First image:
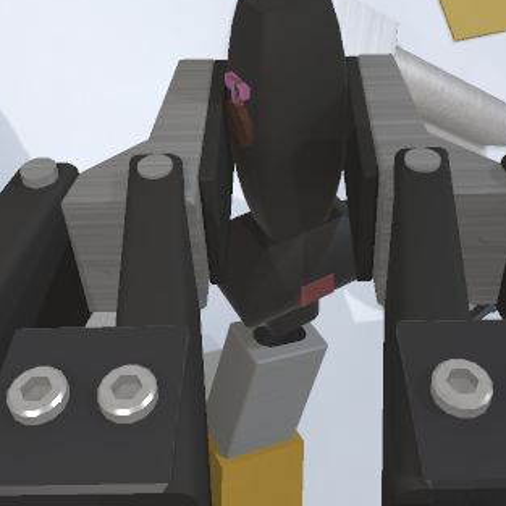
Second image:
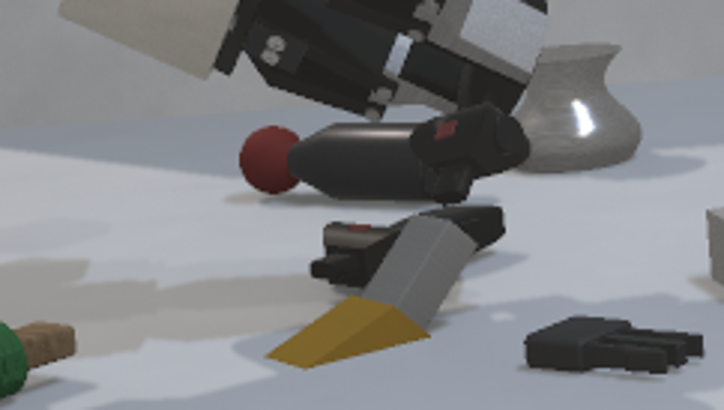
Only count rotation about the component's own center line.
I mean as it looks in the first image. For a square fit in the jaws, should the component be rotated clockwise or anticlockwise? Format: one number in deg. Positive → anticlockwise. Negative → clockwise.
-30
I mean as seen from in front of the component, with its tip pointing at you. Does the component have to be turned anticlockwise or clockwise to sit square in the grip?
Anticlockwise
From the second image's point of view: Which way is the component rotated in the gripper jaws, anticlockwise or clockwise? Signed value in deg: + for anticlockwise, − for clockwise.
-30
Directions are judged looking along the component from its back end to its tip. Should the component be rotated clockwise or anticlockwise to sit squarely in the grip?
Clockwise
